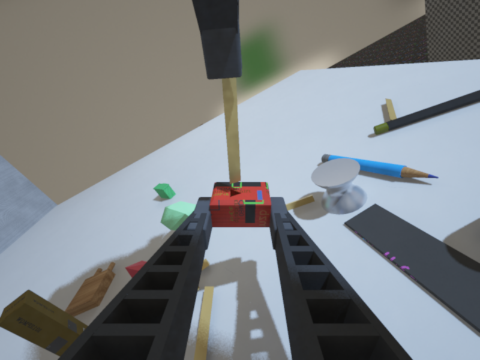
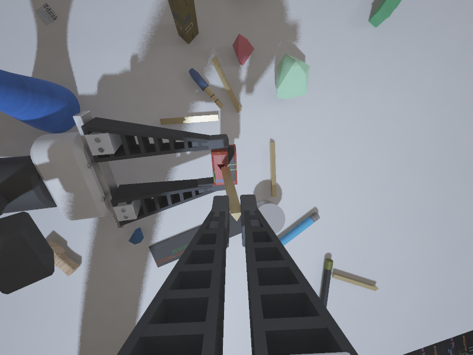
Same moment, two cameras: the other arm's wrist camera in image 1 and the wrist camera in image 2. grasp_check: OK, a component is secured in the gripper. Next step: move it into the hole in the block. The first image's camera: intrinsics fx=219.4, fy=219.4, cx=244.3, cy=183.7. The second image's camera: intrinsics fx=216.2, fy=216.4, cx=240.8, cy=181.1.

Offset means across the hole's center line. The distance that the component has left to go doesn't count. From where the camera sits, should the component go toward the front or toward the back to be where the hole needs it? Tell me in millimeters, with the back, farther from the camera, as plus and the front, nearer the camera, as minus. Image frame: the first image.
-3.7 mm
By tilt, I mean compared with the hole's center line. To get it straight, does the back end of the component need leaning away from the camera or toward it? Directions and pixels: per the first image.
Toward the camera
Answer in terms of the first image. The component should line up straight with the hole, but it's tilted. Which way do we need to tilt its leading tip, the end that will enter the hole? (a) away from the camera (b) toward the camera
a
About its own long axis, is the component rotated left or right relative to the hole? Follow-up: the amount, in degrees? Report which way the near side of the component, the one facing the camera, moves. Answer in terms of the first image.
Hard to tell from this view: probably between 25.0 degrees left and 4.0 degrees right. A closer look or another angle would help.
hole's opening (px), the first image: [234, 193]
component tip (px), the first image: [233, 181]
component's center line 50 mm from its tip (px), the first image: [227, 90]
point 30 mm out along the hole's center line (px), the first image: [232, 147]
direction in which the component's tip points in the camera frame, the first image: [0.03, 0.88, 0.47]
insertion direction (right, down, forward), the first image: [0.00, 0.83, 0.56]
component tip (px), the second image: [225, 169]
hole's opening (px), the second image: [221, 166]
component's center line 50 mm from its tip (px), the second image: [232, 198]
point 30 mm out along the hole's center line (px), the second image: [220, 182]
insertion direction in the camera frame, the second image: [-0.06, -0.50, 0.86]
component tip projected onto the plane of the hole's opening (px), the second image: [225, 166]
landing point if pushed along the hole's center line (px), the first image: [234, 189]
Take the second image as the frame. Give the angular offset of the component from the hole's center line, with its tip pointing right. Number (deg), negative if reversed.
-5.8
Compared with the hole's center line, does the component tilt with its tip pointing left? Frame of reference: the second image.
yes
